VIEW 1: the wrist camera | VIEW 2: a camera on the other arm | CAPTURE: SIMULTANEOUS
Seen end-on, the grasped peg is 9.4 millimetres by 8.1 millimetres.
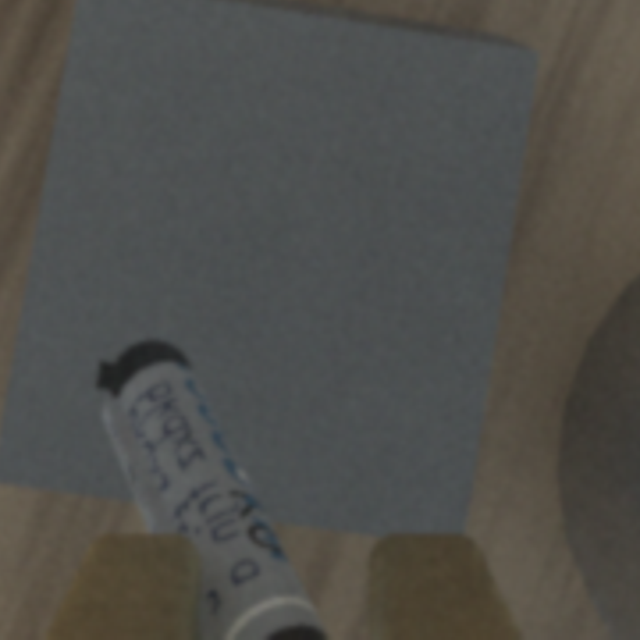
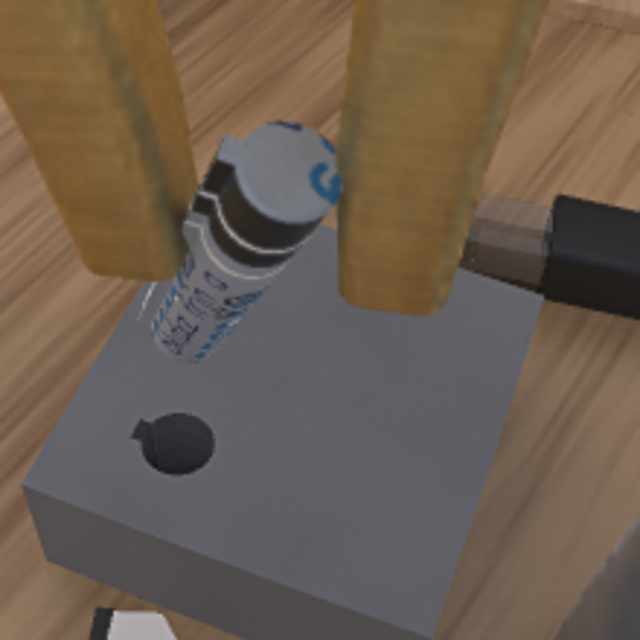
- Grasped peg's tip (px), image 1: (157, 397)
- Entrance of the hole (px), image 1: (151, 382)
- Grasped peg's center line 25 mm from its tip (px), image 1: (247, 590)
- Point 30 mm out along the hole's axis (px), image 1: (149, 495)
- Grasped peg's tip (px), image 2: (186, 327)
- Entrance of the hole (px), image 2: (178, 443)
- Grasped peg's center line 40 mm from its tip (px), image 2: (278, 189)
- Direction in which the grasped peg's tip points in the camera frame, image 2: [-0.24, 0.17, 0.95]
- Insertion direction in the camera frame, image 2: [-0.03, 0.55, 0.84]
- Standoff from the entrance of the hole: 17.4 mm
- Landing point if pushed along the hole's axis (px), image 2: (191, 416)
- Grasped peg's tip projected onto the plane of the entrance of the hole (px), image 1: (157, 342)
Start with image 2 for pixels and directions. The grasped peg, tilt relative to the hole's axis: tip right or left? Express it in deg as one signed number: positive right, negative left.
-10
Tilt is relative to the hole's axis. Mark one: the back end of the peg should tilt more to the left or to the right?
left
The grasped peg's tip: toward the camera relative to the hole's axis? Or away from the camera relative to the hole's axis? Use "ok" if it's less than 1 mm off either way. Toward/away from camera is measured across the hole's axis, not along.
Away
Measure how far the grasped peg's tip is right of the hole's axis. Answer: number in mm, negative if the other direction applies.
1.9
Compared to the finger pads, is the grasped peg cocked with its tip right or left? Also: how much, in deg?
Left, 21°
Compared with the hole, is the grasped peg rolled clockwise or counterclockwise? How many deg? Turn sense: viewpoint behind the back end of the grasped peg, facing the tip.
Counterclockwise, 10°
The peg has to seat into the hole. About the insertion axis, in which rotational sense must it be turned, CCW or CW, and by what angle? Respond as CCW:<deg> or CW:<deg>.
CW:10
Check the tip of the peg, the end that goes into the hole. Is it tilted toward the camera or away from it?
Away from it
